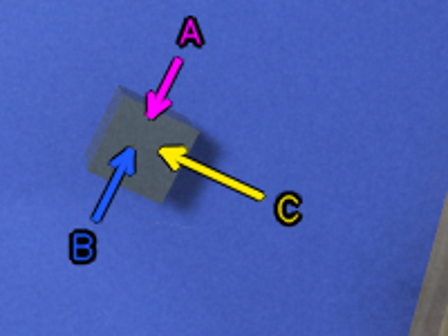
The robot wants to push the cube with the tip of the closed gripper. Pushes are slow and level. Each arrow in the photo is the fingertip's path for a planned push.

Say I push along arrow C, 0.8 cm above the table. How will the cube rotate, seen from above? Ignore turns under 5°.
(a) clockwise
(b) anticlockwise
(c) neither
c
